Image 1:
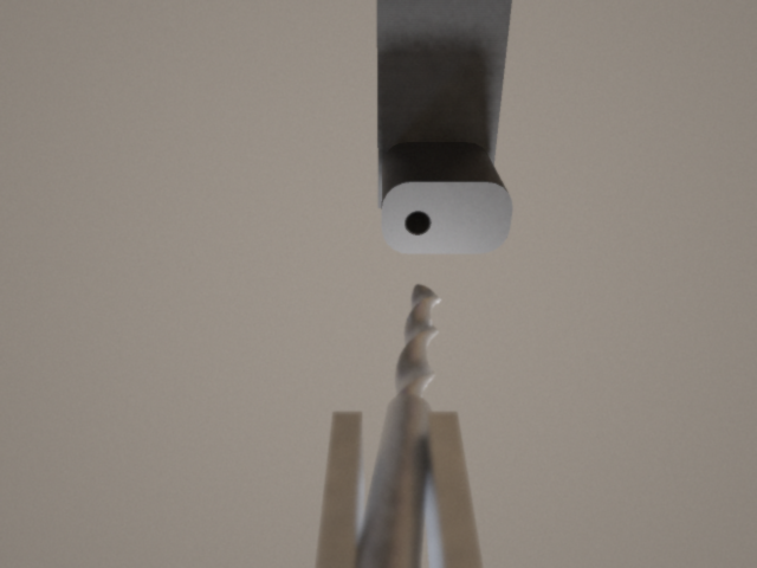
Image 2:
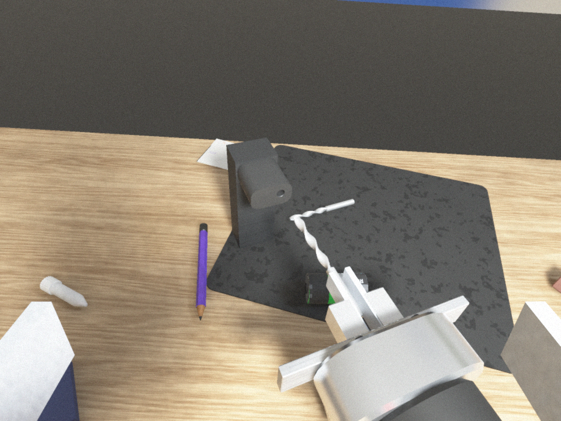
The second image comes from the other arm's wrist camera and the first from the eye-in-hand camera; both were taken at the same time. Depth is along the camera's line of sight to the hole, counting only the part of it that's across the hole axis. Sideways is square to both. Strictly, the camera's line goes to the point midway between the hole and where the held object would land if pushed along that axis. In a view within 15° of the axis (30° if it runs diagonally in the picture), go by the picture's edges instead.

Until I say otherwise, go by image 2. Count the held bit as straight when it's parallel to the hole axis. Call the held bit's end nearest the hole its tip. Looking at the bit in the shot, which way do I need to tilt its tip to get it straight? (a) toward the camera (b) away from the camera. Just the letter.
b
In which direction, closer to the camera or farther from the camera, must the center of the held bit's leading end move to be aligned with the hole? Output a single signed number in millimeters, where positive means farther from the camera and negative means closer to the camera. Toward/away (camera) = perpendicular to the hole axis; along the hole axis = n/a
2.3
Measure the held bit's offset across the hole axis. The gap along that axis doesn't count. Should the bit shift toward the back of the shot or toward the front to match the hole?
Toward the back
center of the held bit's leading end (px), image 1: (426, 293)
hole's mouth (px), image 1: (417, 223)
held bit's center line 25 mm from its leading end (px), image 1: (418, 348)
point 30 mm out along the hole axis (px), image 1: (425, 283)
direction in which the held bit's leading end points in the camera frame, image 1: [0.13, -0.34, 0.93]
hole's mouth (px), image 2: (280, 193)
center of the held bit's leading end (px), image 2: (296, 217)
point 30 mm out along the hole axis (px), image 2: (296, 220)
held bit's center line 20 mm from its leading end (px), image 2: (311, 240)
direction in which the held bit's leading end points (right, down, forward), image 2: [-0.47, -0.75, 0.46]
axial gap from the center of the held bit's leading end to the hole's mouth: 29.9 mm
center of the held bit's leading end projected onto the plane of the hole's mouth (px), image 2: (280, 191)
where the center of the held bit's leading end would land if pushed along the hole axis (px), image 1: (418, 231)
